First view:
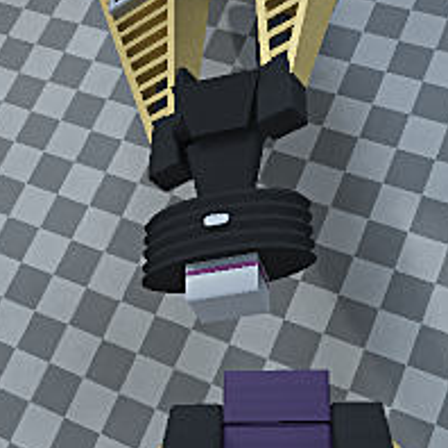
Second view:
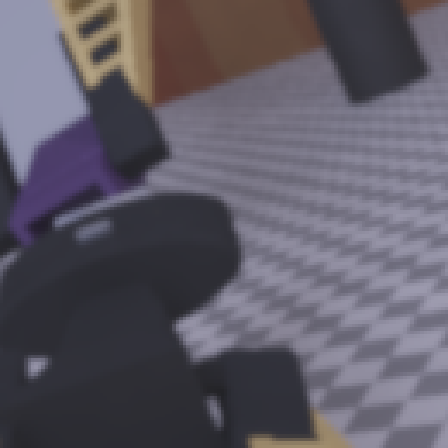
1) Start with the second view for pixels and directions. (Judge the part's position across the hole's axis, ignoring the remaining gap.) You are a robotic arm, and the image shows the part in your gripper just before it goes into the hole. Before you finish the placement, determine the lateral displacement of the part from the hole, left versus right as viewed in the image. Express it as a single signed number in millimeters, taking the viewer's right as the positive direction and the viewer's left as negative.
+5.9 mm
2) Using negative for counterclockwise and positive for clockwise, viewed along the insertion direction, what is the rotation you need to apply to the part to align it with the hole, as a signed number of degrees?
-12.1°
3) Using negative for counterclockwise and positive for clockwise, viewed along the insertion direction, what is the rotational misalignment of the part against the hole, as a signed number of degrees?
+12.1°
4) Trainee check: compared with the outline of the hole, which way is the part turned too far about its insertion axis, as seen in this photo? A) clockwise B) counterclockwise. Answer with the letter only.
A
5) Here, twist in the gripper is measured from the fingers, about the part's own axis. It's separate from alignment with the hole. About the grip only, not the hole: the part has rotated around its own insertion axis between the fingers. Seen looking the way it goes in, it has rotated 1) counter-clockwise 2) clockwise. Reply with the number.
1
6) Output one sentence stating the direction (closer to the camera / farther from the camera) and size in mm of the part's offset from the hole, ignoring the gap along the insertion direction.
The part is 7.8 mm closer to the camera.
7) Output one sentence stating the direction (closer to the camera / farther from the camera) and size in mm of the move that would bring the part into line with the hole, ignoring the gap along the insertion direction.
Move it 7.8 mm farther from the camera.
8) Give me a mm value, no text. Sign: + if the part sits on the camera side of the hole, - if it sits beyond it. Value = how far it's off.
7.8
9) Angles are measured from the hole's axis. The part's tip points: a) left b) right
a
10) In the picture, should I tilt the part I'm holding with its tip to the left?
No
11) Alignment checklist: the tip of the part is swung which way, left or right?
left
